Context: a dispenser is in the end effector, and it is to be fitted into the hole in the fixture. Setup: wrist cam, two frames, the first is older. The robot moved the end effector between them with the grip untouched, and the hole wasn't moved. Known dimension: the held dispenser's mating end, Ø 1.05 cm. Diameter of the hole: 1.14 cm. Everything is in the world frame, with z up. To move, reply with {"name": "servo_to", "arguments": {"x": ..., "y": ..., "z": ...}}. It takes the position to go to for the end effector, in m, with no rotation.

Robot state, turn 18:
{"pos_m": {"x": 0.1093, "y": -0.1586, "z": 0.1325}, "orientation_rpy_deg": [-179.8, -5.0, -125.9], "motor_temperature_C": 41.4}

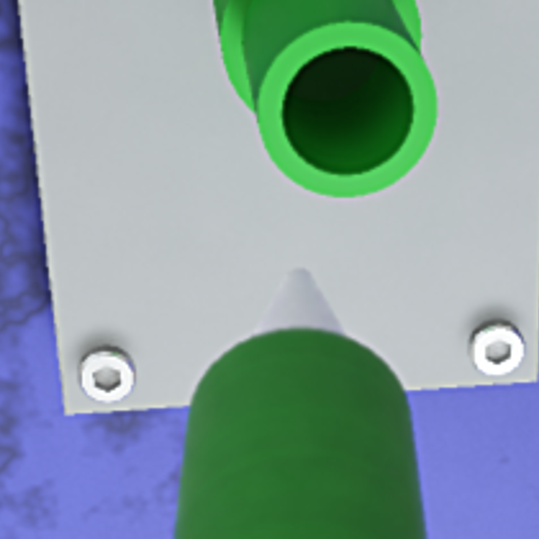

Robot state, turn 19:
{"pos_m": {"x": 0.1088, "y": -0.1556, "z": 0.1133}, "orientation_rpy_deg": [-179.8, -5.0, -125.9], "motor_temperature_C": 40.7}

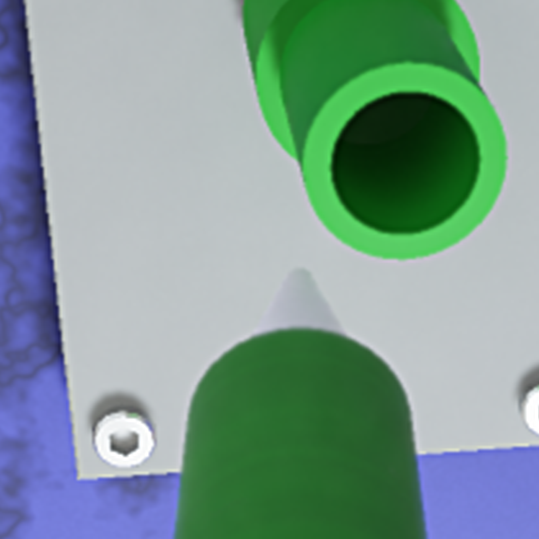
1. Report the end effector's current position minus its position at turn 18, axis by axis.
{"x": -0.0005, "y": 0.0030, "z": -0.0192}
